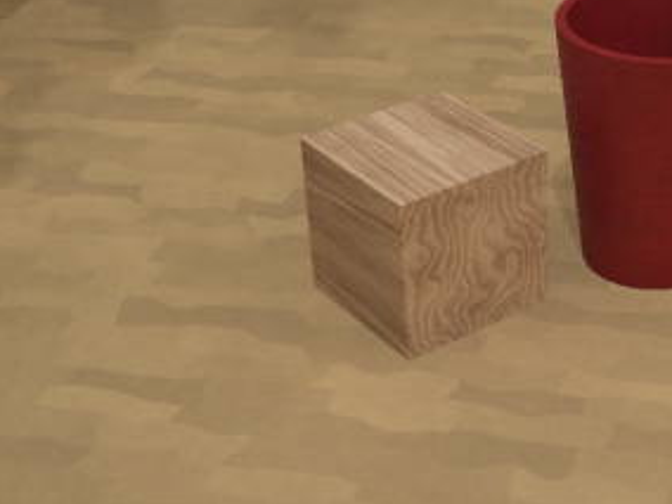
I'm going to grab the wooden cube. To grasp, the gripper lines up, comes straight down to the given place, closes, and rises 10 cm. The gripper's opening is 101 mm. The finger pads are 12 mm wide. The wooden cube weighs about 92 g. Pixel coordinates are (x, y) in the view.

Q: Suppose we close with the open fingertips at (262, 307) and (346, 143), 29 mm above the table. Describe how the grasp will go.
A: It slips out as the fingers close.
